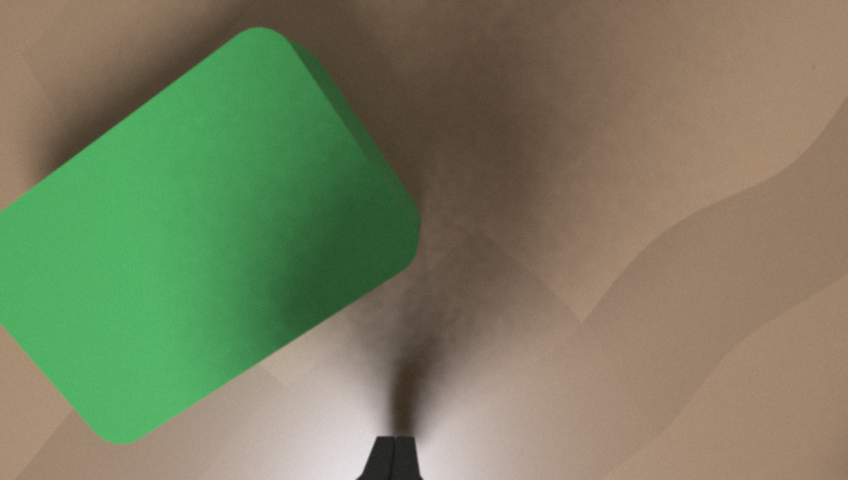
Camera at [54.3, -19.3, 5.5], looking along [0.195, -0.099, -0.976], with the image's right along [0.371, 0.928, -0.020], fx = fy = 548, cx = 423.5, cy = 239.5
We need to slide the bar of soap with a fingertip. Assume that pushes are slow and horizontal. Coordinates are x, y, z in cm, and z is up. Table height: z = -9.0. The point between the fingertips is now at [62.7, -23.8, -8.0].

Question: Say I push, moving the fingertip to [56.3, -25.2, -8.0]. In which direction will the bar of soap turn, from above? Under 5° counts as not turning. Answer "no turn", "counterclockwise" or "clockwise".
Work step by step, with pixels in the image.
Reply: The push goes from [395, 465] to [247, 276].
In the image, it goes mostly up.
The center of mass is at [208, 240]. Projected to the push's height, it's at [214, 237].
The push's line passes through the center of mass.
Pushing up, through the center of mass, slides it with almost no turn.
Answer: no turn
